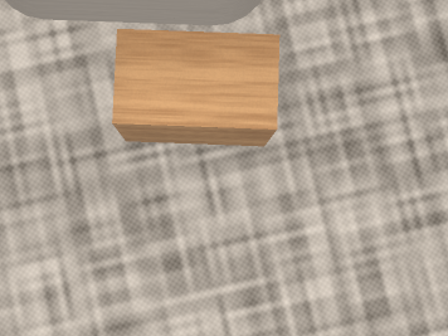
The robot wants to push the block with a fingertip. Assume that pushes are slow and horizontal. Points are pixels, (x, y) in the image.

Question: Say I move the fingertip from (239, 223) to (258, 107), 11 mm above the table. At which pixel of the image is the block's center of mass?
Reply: (196, 92)

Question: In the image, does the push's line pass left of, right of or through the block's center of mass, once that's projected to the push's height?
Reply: Right of it

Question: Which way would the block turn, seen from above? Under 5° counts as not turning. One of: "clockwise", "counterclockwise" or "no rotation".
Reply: counterclockwise
